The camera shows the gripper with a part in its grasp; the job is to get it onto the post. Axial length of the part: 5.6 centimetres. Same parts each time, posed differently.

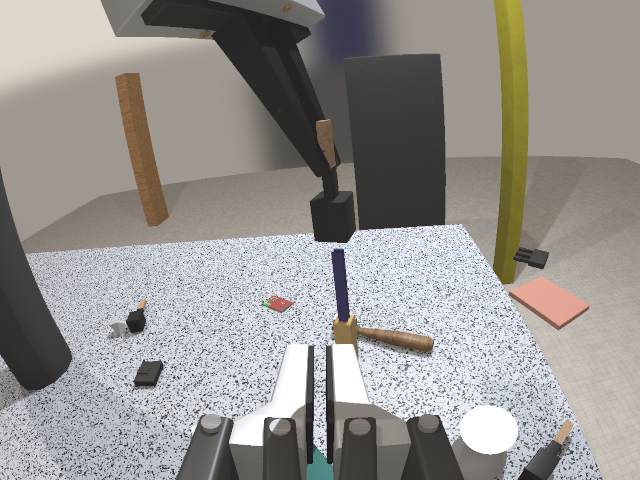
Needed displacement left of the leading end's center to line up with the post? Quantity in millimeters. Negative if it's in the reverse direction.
0.0

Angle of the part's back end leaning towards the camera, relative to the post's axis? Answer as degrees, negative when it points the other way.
0.0

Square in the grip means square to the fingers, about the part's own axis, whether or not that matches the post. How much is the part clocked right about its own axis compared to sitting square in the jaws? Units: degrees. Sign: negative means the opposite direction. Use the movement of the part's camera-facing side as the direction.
0.0

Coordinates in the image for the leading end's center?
(335, 235)

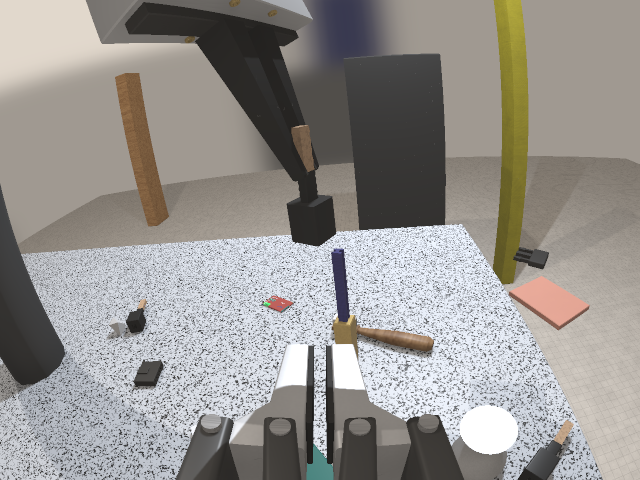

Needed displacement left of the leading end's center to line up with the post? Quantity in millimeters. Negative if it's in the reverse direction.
-10.7

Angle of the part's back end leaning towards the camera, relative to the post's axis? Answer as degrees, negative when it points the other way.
0.0

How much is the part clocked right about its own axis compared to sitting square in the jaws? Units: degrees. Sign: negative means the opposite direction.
-14.4

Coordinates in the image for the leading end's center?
(314, 237)

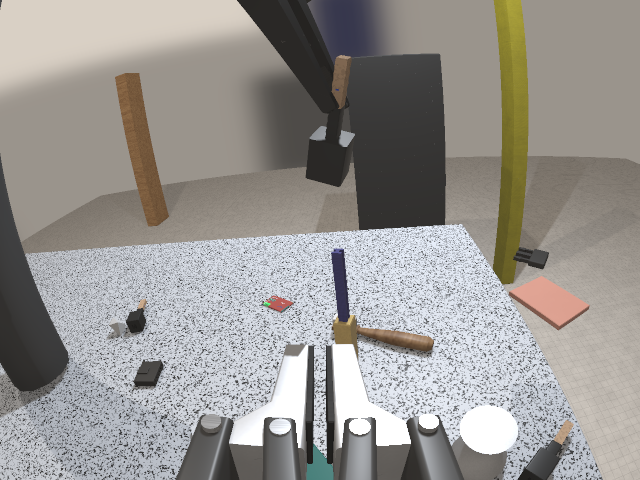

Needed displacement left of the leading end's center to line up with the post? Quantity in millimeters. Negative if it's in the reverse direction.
-0.9

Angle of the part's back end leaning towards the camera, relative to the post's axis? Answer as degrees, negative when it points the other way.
17.5

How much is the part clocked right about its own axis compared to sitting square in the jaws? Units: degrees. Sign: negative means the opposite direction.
5.4

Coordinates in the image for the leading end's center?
(327, 174)

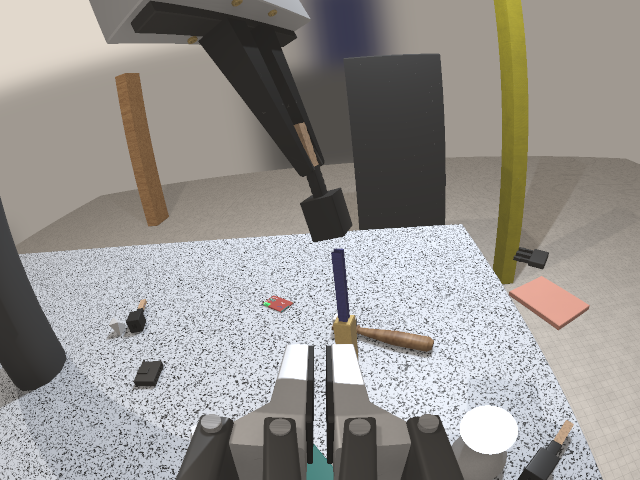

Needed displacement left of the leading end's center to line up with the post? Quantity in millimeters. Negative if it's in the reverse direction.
-1.2

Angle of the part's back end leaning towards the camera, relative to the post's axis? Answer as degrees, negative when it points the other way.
-7.8

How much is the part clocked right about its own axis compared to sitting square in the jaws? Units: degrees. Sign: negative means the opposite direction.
0.4

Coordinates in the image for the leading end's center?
(333, 233)

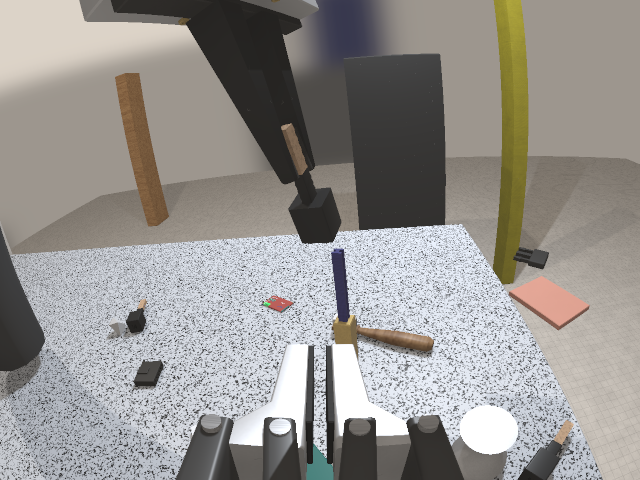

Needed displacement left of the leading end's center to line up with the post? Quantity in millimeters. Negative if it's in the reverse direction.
-6.5

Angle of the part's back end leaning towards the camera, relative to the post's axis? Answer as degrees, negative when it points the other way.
11.6

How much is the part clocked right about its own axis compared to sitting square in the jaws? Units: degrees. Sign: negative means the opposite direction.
-0.7

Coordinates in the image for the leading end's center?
(322, 232)
